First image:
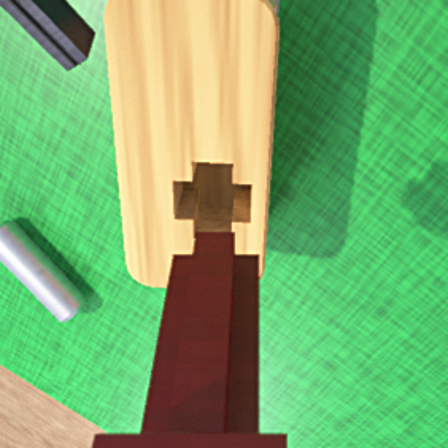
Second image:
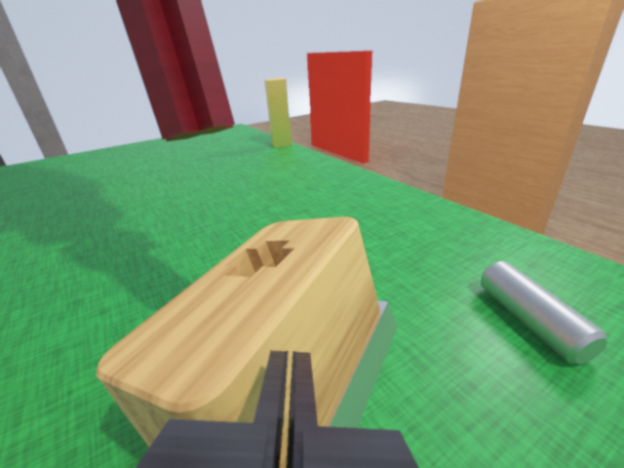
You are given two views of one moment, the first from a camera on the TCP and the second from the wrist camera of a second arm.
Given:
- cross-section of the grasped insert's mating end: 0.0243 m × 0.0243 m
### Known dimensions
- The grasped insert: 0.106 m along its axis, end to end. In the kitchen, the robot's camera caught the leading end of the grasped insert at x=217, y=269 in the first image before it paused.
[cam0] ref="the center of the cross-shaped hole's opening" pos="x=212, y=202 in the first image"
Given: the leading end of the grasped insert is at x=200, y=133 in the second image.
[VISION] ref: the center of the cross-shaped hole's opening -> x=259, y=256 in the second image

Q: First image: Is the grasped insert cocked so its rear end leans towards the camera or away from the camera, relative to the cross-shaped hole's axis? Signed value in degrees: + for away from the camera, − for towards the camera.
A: 8
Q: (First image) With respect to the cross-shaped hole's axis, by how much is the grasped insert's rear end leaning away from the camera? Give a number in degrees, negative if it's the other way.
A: 8
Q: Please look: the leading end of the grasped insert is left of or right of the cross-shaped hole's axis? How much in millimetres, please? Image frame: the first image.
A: 5 mm right
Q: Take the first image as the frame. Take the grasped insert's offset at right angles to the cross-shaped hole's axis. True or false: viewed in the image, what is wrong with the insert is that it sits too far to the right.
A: True
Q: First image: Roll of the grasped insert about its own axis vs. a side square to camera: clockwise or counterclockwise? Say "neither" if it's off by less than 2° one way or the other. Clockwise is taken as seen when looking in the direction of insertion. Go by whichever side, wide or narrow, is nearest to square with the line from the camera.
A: Counterclockwise
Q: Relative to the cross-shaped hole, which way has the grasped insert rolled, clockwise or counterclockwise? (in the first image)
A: Counterclockwise
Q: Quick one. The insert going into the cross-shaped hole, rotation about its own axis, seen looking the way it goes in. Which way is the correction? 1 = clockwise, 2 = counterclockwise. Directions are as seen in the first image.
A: 1
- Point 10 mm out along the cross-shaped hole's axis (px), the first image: x=210, y=213
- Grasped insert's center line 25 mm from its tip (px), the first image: x=212, y=326
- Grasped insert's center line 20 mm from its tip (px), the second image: x=181, y=72
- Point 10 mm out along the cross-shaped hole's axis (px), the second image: x=250, y=235
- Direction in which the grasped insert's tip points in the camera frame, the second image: [0.22, 0.94, 0.26]
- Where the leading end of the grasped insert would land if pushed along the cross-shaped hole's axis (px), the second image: x=251, y=256
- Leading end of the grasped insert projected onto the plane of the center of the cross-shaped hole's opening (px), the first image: x=225, y=203
